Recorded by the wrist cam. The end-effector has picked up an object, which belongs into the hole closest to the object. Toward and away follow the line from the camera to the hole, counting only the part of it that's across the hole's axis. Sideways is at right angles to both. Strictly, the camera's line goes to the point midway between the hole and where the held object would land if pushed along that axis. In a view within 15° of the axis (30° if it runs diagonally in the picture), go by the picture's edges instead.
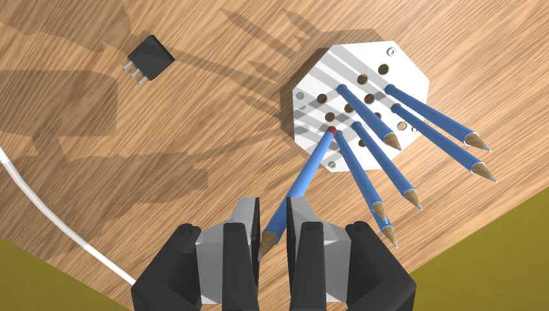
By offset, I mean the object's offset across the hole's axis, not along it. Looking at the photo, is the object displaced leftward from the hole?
Yes
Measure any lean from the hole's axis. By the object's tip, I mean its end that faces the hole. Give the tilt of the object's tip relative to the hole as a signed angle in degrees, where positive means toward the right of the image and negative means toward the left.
+17°
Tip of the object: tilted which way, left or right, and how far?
17° to the right
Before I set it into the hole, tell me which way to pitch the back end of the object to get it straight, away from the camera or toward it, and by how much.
Away from the camera by 12°
